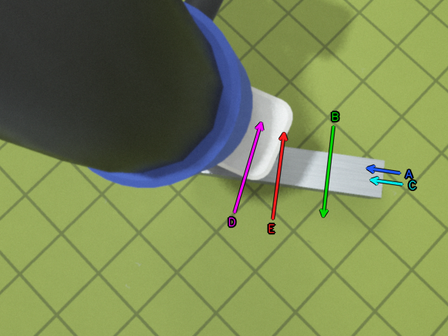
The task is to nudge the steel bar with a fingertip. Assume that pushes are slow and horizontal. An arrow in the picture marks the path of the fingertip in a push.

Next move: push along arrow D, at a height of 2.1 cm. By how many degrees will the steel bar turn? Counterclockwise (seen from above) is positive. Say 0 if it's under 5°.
-39
